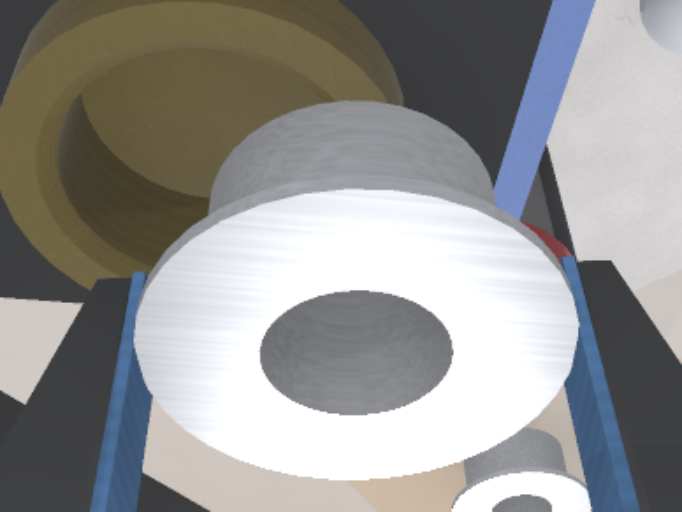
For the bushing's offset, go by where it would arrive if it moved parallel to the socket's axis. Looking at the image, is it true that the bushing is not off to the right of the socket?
No

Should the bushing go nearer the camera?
Yes

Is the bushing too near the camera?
No

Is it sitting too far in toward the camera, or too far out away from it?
Too far out away from it
